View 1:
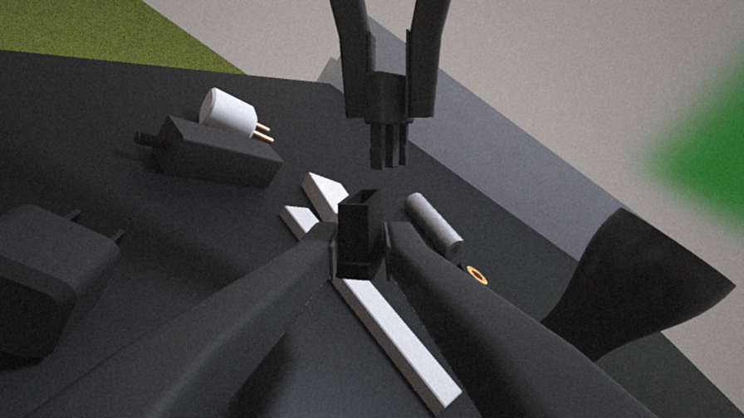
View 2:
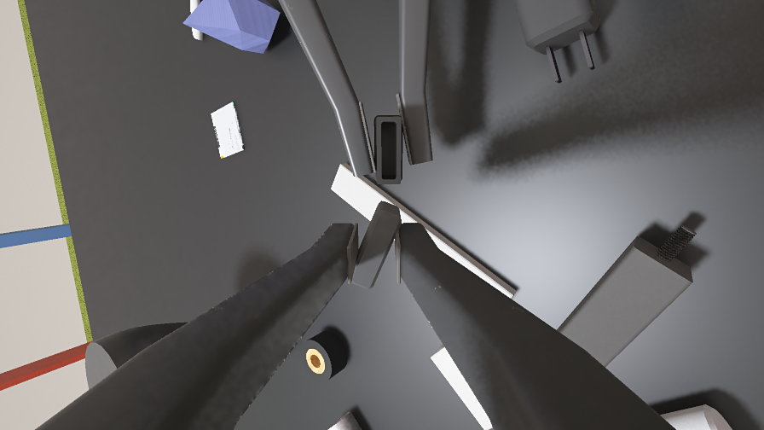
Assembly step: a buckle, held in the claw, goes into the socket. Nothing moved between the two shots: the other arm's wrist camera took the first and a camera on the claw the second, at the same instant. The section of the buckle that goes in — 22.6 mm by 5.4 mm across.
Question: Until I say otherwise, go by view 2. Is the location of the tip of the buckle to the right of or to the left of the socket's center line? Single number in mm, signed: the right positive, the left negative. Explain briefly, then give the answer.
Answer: Leading end at (377, 225), socket at (388, 151)
Gap along the axis ≈ 6.1 mm
Pushed straight in, it lands at (377, 222)
Its miss has a component of 11.1 px to the left
Scale that way ≈ 2.41 px/mm
Offset = 11.1 / 2.41 = 4.6 mm
So: -4.6

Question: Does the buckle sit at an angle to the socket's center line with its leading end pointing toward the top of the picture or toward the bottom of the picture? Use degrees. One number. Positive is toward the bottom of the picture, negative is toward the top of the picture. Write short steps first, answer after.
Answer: Leading end at (377, 225)
30 mm back along its center line: (375, 246)
If it were straight, that would be at (375, 246)
The difference has a component of 0.0 px toward the bottom of the picture
At about 2.91 px/mm, that's 0.0 / 2.91 = 0.0 mm
Its tail end leans asin(0.0 / 30) = 0° that way
So: 0

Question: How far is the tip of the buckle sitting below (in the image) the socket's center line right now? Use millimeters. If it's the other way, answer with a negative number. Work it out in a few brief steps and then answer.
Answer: Leading end at (377, 225), socket at (388, 151)
Gap along the axis ≈ 6.1 mm
Pushed straight in, it lands at (377, 222)
Its miss has a component of 71.1 px toward the bottom of the picture
Scale that way ≈ 2.4 px/mm
Offset = 71.1 / 2.4 = 29.6 mm
So: 29.6

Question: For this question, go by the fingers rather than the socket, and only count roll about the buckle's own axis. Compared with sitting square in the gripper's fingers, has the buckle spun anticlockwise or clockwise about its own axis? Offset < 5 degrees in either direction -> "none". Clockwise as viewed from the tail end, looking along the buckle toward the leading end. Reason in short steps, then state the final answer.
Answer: Across its leading end, its midline runs from (371, 223) to (383, 228)
Square in the fingers, that would run from (370, 225) to (383, 225)
So it's rolled about 23° clockwise
So: clockwise

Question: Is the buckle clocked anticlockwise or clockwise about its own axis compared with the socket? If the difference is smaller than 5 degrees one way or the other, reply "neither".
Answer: clockwise

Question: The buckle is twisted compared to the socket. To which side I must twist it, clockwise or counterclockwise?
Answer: Counterclockwise
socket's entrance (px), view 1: (362, 195)
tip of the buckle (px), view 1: (390, 167)
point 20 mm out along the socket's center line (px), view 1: (361, 135)
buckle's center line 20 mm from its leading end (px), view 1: (390, 116)
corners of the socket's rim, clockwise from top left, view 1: (344, 202), (361, 189), (377, 189), (363, 203)
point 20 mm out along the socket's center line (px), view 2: (389, 153)
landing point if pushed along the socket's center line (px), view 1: (390, 181)
